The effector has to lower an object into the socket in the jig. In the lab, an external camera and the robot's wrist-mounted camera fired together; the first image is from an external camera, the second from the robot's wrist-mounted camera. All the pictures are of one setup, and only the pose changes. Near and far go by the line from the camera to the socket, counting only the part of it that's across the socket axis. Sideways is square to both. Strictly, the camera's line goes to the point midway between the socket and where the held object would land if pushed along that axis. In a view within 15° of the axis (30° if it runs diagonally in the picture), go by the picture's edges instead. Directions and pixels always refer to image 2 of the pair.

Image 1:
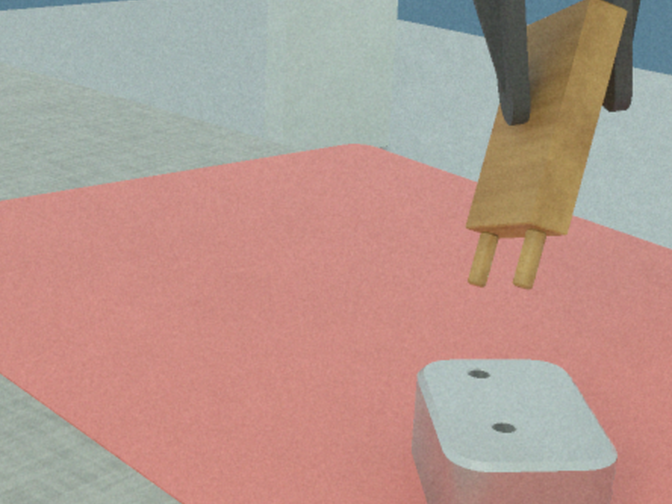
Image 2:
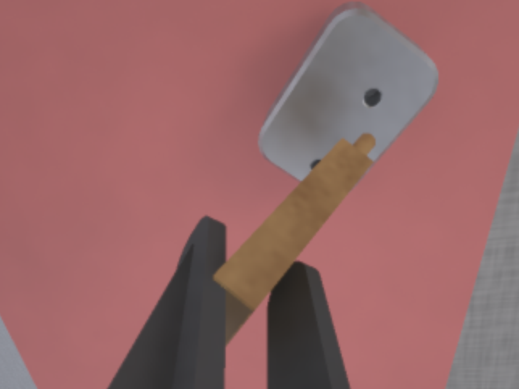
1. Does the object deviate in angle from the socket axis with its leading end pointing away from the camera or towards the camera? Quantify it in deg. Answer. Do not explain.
towards, 7 degrees
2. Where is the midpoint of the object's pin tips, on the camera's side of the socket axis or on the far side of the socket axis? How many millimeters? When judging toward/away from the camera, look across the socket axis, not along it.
far side, 2.4 mm
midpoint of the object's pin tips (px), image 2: [342, 174]
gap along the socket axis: 29.9 mm

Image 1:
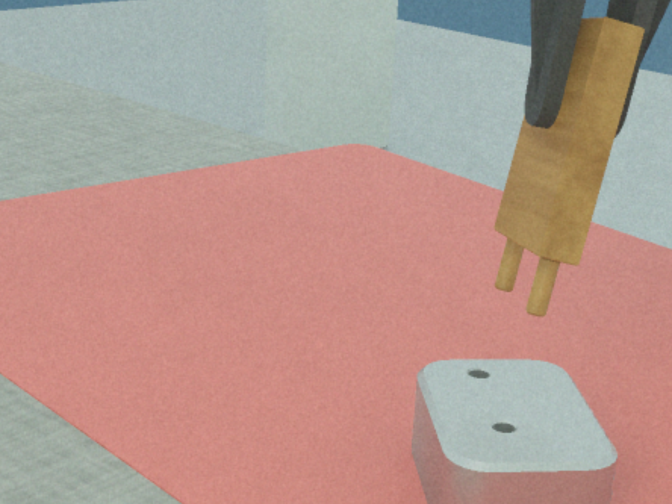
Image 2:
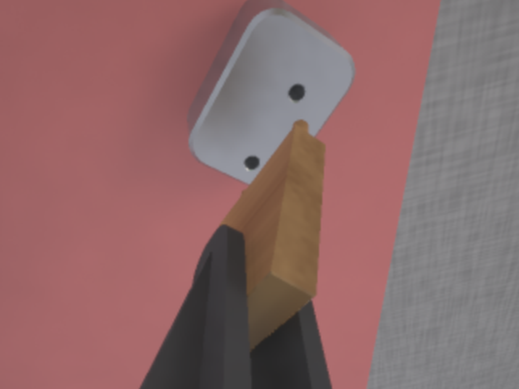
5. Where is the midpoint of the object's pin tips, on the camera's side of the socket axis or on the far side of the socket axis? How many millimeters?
camera's side, 2.9 mm
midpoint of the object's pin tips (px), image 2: [272, 162]
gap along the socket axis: 26.4 mm

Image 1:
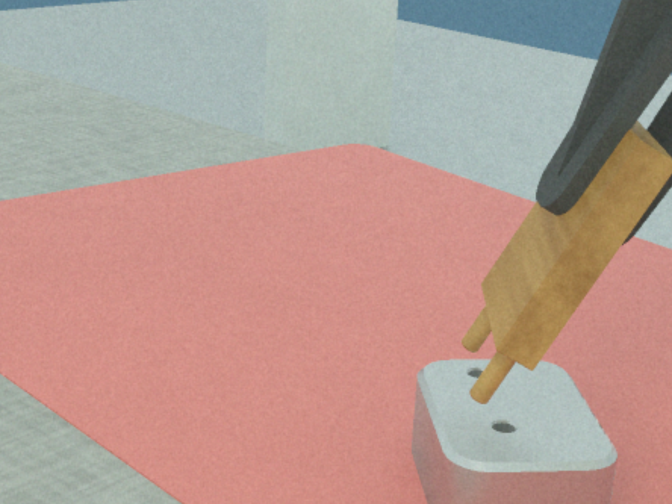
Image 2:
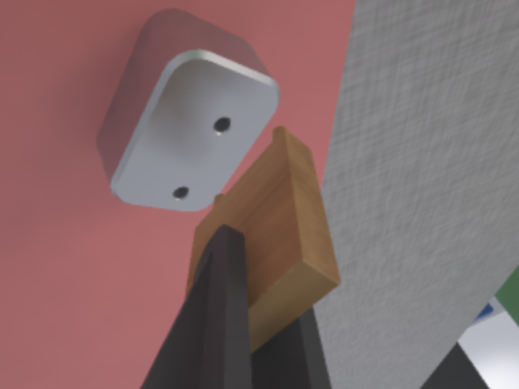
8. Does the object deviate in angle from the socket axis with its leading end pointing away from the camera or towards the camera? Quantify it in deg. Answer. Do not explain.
away, 24 degrees
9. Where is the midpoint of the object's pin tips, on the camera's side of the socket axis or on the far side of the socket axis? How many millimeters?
camera's side, 0.1 mm
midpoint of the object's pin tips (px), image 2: [249, 167]
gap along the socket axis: 12.5 mm

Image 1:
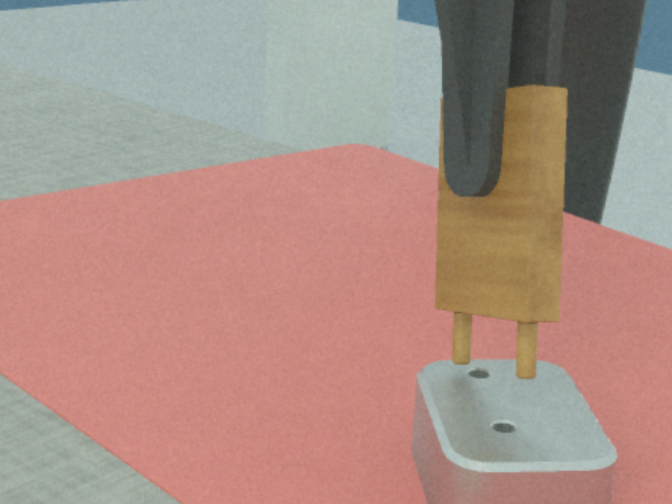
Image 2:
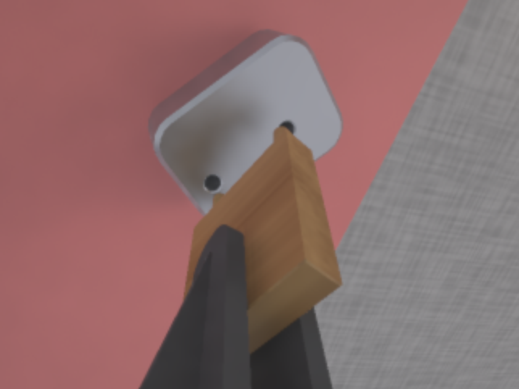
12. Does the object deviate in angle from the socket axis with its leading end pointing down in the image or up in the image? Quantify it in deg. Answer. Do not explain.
up, 9 degrees
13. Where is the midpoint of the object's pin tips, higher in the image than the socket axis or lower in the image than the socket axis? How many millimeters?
lower, 1.1 mm
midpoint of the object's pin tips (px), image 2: [249, 167]
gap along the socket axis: 6.7 mm
